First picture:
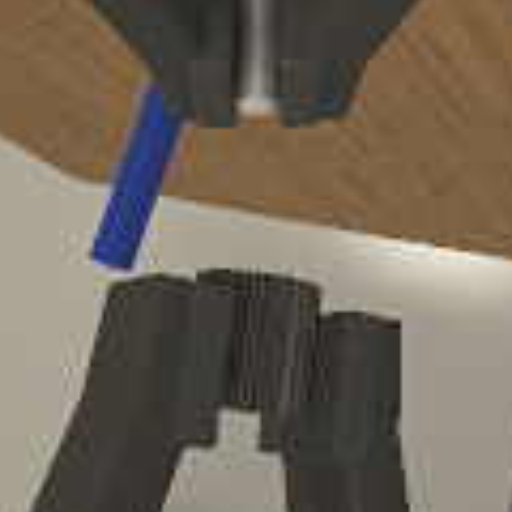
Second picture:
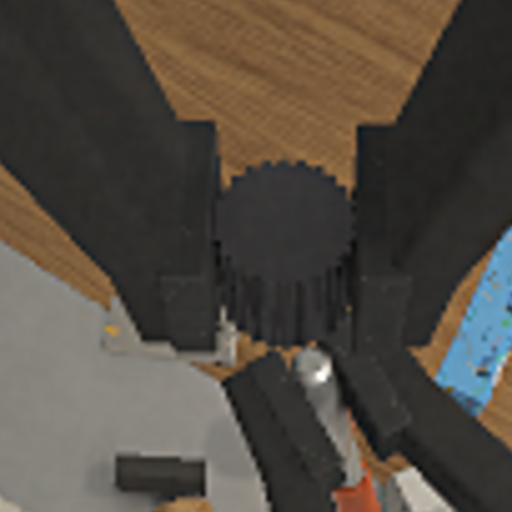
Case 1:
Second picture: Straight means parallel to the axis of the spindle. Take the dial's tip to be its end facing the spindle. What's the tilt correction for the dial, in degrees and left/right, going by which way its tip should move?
8.0° right
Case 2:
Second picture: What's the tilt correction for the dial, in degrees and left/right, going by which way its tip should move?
8.0° right
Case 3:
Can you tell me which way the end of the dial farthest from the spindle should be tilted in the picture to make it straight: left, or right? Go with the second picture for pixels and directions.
Left
